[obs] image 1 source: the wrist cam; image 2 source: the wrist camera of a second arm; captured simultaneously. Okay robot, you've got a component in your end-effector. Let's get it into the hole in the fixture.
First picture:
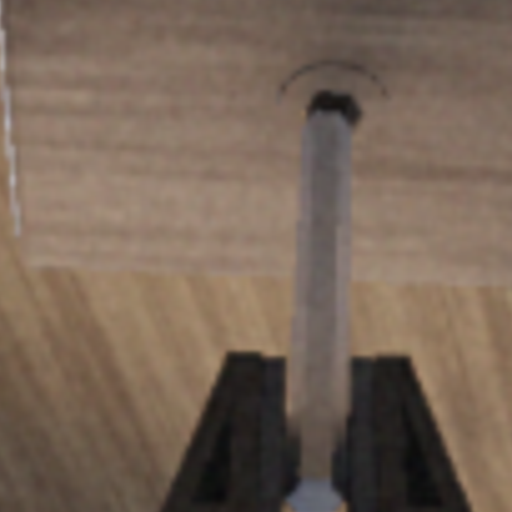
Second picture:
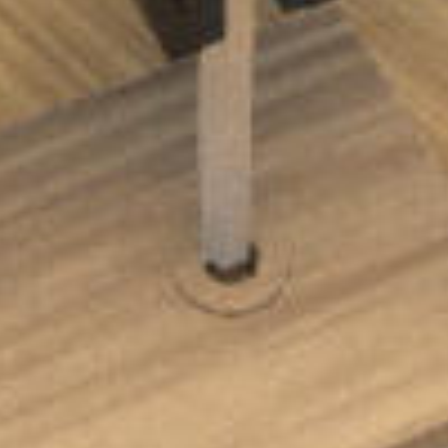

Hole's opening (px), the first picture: (333, 115)
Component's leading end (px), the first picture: (327, 128)
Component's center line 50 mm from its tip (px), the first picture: (316, 461)
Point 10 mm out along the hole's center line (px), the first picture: (332, 168)
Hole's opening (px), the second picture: (230, 257)
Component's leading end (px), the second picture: (225, 248)
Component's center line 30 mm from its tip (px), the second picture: (226, 81)
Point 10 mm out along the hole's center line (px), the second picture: (231, 206)
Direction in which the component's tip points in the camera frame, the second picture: [-0.02, 0.63, 0.78]
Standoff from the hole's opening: 2.5 mm
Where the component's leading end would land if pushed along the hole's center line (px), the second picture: (225, 260)
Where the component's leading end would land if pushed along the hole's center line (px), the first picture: (327, 115)

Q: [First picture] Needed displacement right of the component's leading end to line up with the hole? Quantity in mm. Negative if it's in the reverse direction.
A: 0.6

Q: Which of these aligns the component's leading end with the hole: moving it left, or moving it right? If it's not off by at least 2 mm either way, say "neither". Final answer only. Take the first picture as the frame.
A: neither

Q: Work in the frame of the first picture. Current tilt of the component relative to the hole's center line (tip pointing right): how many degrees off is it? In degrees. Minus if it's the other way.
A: 1
